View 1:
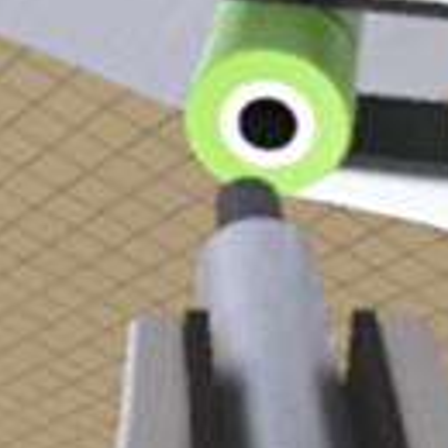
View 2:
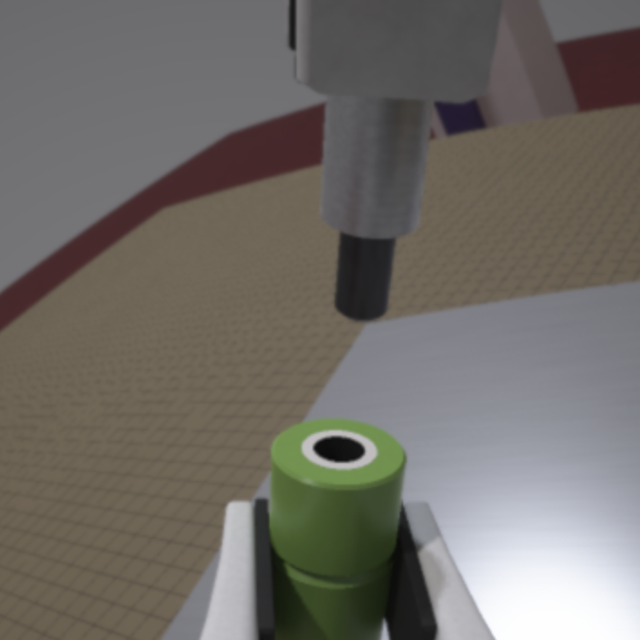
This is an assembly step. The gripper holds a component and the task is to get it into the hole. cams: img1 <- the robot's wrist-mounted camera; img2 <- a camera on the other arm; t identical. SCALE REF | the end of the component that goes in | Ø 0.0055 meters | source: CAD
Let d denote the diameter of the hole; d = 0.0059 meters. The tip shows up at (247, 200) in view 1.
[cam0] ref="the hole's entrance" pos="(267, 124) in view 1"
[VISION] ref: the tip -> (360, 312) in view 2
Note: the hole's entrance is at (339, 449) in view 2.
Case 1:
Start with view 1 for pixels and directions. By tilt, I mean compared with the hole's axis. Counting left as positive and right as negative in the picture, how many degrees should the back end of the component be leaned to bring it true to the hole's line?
11°
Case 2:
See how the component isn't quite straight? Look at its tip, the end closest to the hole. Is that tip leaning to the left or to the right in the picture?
Left
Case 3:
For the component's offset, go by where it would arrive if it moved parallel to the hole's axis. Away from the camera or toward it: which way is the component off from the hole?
toward
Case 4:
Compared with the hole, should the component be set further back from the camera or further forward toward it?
Further back
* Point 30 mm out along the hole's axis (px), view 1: (224, 301)
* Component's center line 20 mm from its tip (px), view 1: (267, 339)
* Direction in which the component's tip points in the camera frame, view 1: [0.01, -0.57, 0.82]
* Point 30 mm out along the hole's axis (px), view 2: (355, 183)
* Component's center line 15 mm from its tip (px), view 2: (373, 178)
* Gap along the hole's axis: 16.4 mm
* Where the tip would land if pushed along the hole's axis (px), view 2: (350, 449)
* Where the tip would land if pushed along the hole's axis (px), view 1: (268, 112)
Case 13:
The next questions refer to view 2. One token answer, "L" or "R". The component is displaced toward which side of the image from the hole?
R
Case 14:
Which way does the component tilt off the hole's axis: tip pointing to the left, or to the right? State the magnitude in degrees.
2° left
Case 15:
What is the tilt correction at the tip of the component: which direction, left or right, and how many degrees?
Right, 2°
